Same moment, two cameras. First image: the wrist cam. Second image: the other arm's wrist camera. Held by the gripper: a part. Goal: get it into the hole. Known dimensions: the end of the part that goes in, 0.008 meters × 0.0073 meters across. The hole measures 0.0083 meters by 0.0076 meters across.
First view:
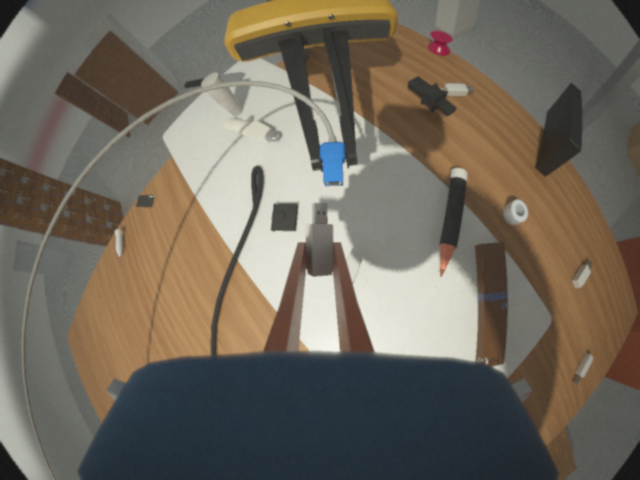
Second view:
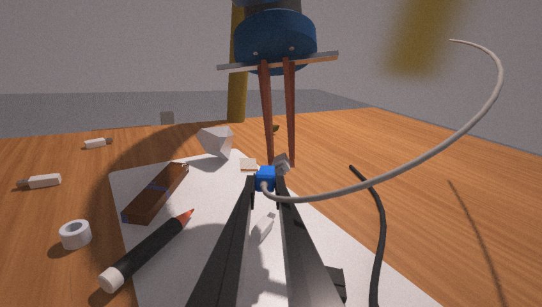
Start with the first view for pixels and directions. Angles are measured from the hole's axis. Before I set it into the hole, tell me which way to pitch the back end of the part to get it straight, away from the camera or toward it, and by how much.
Toward the camera by 3°
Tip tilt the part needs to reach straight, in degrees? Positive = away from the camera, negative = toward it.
+3°
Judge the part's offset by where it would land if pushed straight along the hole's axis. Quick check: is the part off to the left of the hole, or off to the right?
It's off to the left.
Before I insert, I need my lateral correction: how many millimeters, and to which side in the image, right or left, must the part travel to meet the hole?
9 mm, right
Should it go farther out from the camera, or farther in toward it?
Farther in toward the camera, 5 mm.
